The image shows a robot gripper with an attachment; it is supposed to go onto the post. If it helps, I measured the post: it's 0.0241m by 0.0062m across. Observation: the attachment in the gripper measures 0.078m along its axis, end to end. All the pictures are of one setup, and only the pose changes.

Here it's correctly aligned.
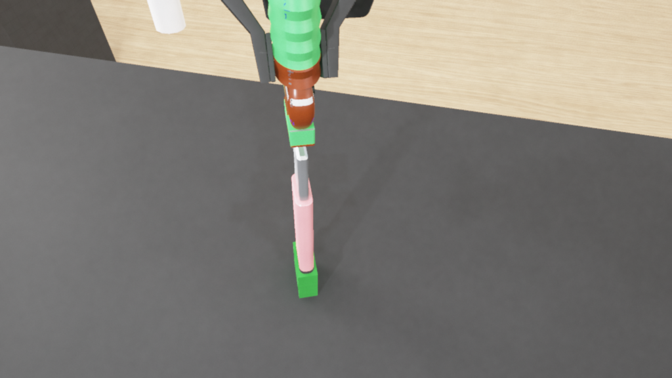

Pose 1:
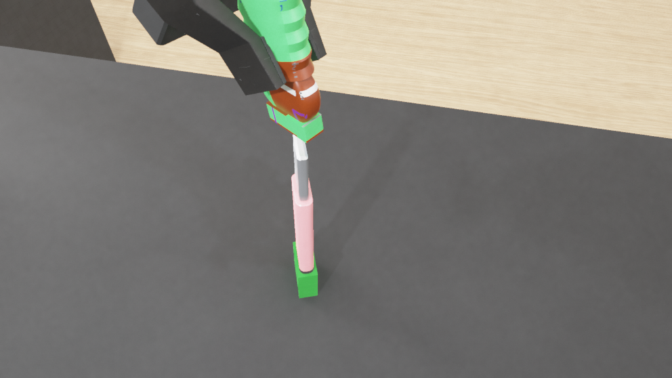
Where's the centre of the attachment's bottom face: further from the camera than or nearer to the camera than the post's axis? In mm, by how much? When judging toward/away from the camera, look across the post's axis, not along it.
2.3 mm nearer
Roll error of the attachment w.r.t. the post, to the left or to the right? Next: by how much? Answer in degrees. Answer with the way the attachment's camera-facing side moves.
34° right
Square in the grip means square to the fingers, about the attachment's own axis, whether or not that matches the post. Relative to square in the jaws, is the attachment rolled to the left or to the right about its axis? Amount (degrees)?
11° left
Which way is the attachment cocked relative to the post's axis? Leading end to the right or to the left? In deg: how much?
7° right
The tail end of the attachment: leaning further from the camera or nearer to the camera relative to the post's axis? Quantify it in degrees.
1° nearer
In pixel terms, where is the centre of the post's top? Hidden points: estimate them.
(300, 143)
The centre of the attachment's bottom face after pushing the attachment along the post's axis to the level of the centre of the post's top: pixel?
(297, 146)
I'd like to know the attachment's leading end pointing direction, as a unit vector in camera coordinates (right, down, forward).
[0.09, 0.65, 0.76]
